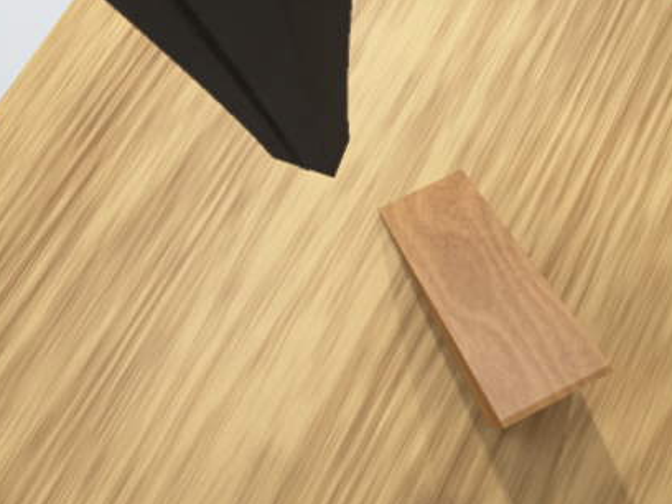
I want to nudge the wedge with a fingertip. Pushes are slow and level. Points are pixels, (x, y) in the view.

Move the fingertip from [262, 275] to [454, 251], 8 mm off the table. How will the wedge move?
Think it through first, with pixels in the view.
In the view, it goes mostly right.
The center of mass is at [495, 318].
The push's line passes above the center of mass.
Pushing right, above the center of mass, turns it clockwise.
Answer: It slides, and turns clockwise by about 30° (seen from above).
